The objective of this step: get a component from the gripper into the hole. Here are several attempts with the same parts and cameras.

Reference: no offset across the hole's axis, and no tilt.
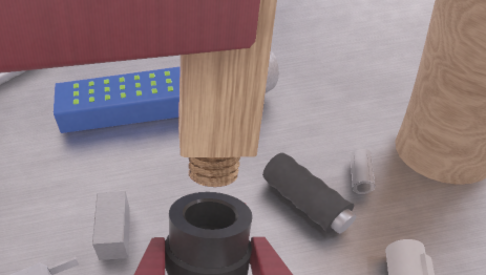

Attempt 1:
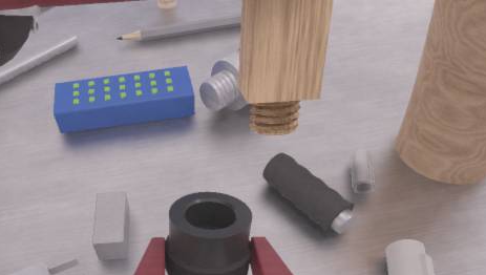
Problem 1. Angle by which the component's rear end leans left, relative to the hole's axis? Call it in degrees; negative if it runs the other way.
4
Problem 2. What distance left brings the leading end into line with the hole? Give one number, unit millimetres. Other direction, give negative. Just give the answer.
17.3
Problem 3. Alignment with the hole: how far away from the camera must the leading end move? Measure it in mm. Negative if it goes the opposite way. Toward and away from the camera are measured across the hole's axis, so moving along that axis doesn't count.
-19.3
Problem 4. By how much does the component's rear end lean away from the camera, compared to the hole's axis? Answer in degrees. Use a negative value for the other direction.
3

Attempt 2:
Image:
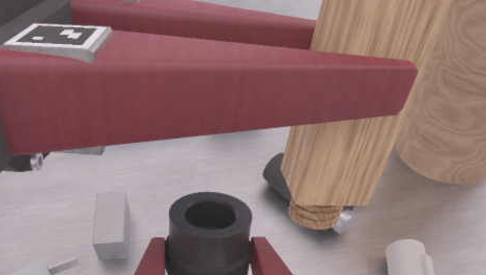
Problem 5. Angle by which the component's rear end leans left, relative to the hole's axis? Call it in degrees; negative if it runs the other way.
-2
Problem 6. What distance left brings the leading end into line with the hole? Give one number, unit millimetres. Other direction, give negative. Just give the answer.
32.6
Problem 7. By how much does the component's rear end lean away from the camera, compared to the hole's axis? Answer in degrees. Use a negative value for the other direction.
-2

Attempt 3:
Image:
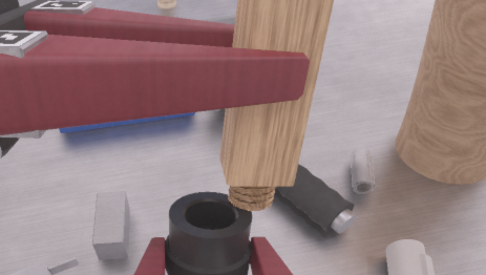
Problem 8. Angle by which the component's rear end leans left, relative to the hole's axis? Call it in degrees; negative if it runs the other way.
-1
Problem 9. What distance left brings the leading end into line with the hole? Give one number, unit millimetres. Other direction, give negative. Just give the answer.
13.0
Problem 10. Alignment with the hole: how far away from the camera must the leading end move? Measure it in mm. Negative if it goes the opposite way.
-10.1
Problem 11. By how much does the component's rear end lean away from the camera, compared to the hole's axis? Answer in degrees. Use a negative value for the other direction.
1
